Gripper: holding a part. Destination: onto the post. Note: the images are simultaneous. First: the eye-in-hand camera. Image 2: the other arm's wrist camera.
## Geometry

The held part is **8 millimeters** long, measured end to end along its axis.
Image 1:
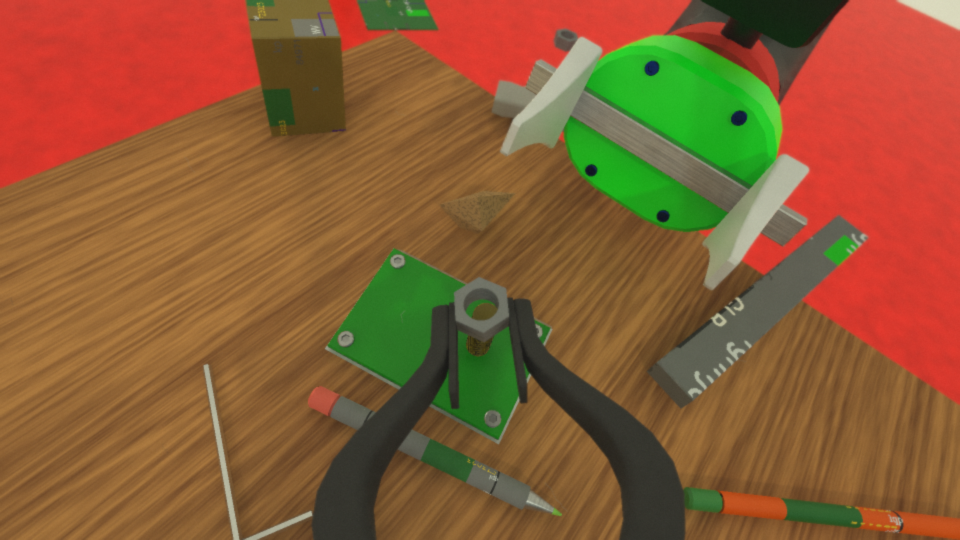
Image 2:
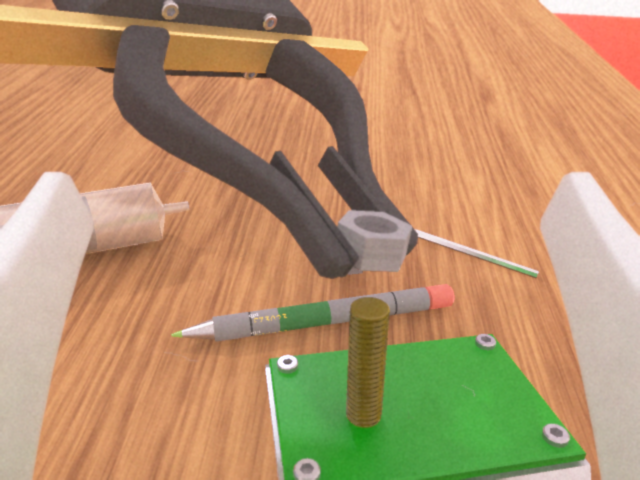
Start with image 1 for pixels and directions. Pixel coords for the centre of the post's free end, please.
(486, 315)
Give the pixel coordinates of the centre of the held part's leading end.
(482, 314)
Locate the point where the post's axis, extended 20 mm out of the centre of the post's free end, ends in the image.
(493, 293)
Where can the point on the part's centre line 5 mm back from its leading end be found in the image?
(481, 308)
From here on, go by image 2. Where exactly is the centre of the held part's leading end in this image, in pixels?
(369, 256)
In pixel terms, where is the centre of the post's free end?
(369, 306)
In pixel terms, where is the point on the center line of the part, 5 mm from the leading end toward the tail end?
(373, 237)
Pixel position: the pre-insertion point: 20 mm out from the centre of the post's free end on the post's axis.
(374, 233)
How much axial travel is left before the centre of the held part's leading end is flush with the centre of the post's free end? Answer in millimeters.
11.6 mm
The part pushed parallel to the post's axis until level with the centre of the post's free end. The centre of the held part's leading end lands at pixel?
(367, 296)
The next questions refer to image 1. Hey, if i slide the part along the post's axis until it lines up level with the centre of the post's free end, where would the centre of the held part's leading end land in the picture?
(478, 326)
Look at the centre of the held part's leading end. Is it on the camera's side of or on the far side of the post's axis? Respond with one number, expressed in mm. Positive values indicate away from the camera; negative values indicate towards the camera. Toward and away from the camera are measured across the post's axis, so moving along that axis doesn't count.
-4.5
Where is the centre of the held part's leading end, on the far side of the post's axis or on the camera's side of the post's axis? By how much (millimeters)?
4.5 mm to the camera's side
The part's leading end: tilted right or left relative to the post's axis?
Right
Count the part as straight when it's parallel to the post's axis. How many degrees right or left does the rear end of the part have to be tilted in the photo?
8° right.
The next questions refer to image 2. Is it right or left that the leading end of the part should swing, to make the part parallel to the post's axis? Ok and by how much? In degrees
7° right
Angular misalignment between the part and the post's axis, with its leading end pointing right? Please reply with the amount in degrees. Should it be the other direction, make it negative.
-7
